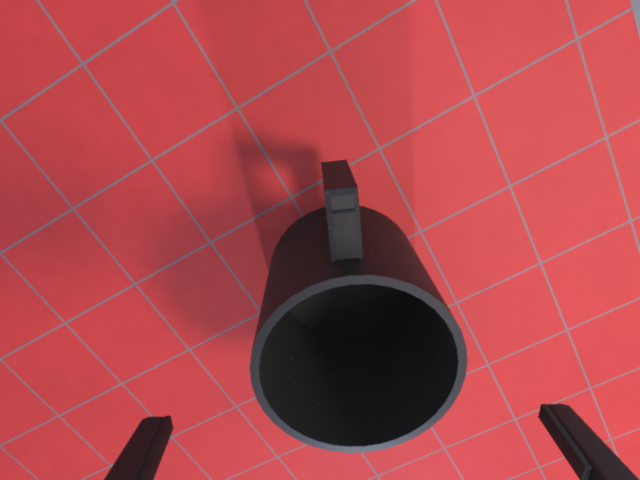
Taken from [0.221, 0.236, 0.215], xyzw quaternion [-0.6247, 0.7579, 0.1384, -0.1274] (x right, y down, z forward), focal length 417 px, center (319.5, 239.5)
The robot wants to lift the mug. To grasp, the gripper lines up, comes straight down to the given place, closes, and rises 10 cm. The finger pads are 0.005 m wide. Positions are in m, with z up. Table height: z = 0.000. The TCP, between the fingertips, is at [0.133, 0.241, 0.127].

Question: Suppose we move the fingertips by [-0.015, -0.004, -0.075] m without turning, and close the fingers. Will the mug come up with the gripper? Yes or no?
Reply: Yes

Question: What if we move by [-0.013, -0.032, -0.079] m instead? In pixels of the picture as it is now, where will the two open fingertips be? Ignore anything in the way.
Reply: [301, 297] and [521, 291]

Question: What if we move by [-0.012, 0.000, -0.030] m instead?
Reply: [209, 380] and [495, 371]

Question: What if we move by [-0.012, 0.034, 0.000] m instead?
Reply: [72, 471] and [421, 459]

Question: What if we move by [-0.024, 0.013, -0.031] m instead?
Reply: [184, 411] and [459, 403]
